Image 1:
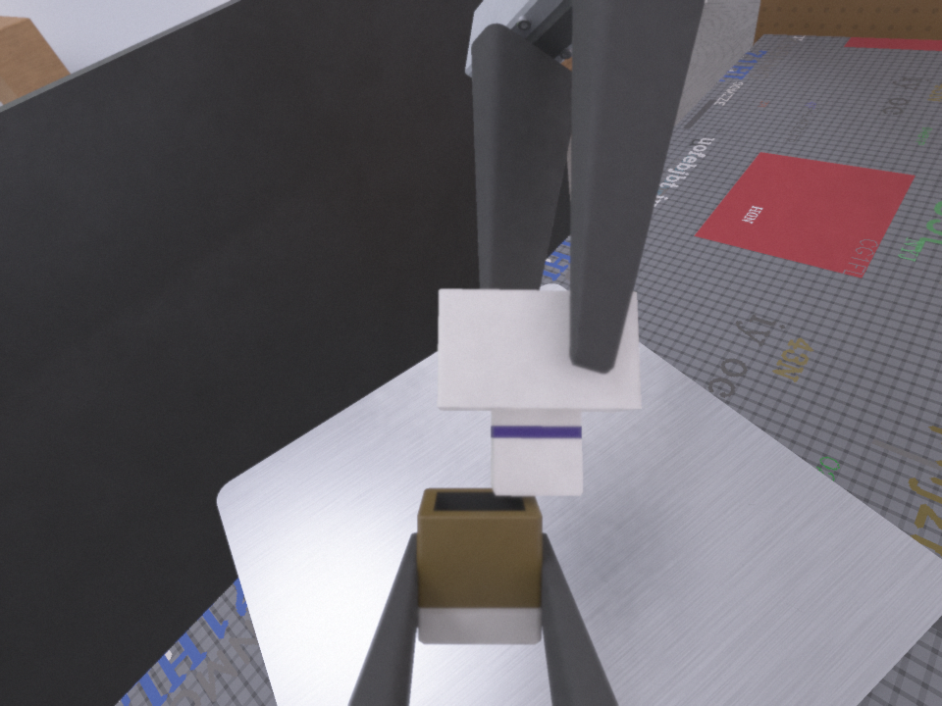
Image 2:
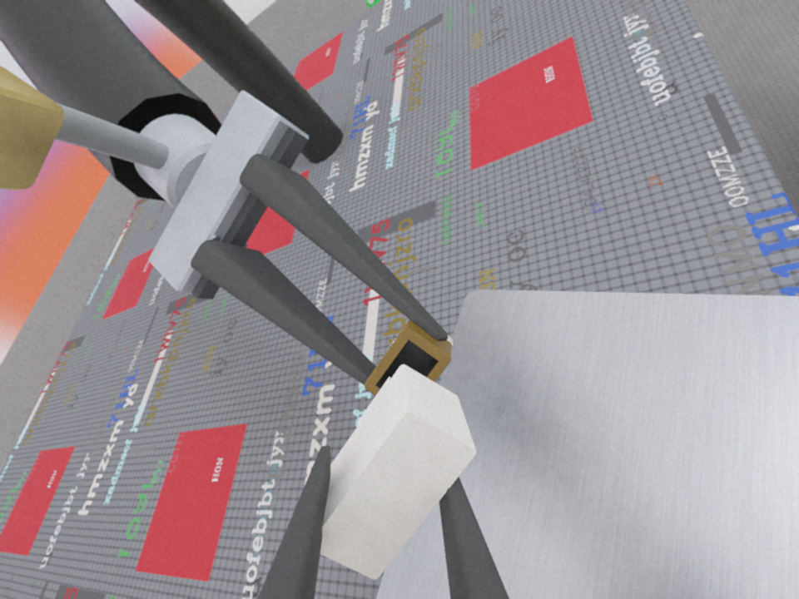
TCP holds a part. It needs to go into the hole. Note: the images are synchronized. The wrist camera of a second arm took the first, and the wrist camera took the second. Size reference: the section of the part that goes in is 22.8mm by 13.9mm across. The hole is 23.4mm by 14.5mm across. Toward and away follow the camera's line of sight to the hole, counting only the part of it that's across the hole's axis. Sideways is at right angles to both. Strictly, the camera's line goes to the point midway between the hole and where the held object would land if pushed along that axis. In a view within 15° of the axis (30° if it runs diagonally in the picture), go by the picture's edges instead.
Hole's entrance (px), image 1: (479, 501)
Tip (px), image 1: (534, 492)
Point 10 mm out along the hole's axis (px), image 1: (479, 464)
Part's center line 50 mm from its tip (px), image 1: (532, 310)
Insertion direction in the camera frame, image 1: [0.00, 1.00, 0.07]
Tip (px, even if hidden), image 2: (388, 406)
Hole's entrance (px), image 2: (406, 373)
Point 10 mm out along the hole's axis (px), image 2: (403, 381)
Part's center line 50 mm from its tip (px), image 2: (390, 494)
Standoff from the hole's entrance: 1.7 mm
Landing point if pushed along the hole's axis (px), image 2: (389, 404)
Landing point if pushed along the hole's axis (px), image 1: (534, 498)

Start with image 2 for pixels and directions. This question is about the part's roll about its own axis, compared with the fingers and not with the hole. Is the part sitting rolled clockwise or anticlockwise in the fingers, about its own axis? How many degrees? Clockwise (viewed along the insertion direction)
Clockwise, 31°

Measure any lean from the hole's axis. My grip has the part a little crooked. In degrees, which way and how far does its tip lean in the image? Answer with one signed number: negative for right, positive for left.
12°

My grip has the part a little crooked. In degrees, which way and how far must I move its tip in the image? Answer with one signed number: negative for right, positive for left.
-12°

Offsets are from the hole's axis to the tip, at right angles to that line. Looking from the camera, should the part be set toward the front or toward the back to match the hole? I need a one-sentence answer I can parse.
It should be set toward the front.

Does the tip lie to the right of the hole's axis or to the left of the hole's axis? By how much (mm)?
Left, 1.6 mm

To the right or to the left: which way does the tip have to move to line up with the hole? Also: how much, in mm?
Right, 1.6 mm

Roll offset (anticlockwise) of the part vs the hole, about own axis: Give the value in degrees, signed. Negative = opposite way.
1

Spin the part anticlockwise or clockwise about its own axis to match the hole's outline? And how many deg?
Clockwise, 1°

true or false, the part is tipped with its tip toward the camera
true
